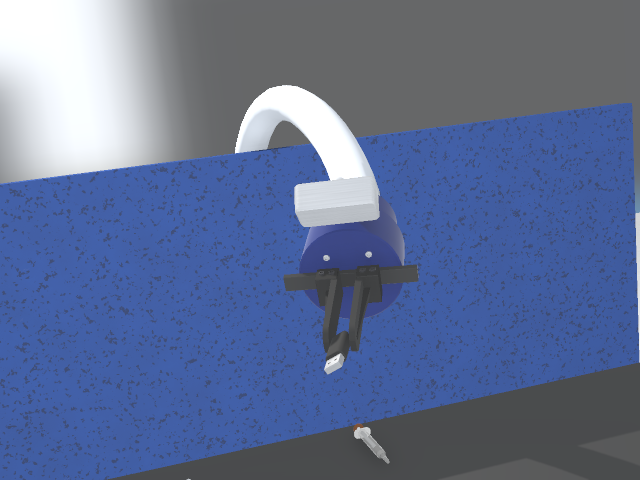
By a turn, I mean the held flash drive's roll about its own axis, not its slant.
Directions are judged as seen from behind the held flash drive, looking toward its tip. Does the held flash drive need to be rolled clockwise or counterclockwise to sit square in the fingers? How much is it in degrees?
Counterclockwise, 28°
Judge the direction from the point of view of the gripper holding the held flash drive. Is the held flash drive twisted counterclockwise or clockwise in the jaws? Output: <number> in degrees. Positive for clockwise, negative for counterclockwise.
28
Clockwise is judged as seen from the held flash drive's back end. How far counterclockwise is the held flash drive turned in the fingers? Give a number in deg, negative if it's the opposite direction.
-28
